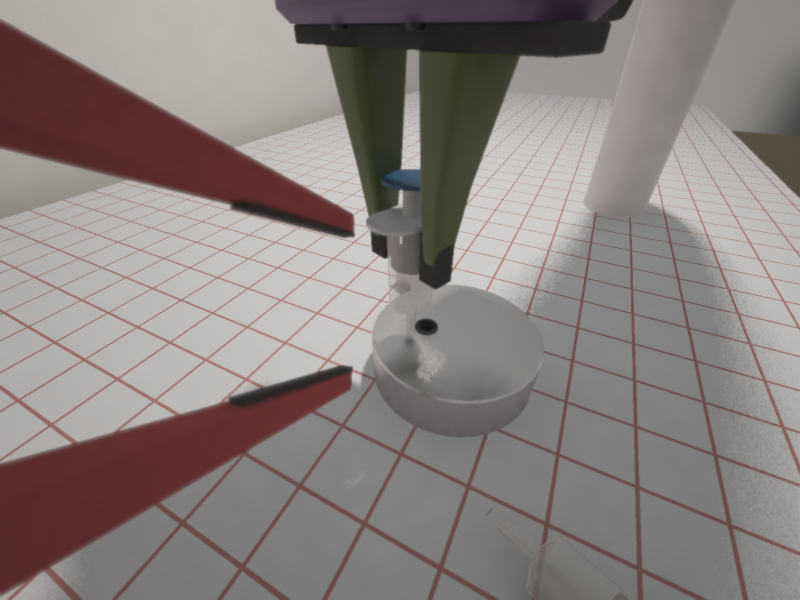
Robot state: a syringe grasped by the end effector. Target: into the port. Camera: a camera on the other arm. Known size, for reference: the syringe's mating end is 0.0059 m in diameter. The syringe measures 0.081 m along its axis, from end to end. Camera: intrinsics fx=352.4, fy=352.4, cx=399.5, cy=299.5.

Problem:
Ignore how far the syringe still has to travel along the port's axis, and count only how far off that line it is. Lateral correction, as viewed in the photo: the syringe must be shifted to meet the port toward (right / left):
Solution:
Right
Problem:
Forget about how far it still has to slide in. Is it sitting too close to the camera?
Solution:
Yes
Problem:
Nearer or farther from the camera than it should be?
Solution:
nearer
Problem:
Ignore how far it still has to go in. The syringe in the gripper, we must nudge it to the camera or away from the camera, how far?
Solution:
Away from the camera, 9 mm.
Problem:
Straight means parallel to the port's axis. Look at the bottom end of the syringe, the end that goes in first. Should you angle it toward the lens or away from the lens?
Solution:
away
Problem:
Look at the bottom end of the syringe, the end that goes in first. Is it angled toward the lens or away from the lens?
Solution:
toward
